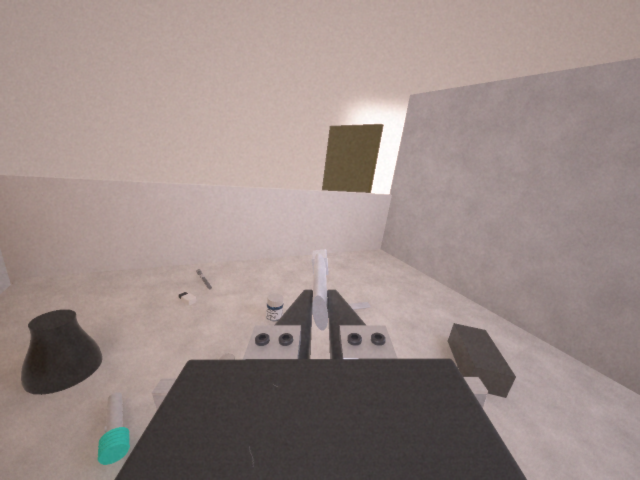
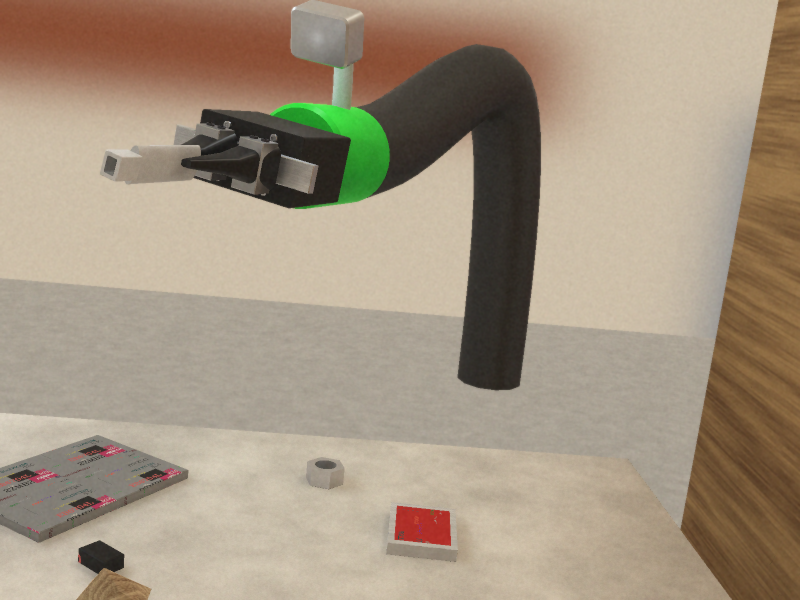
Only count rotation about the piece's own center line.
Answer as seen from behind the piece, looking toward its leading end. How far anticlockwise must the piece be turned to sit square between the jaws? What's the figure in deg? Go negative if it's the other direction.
-7
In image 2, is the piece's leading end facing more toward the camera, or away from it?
toward
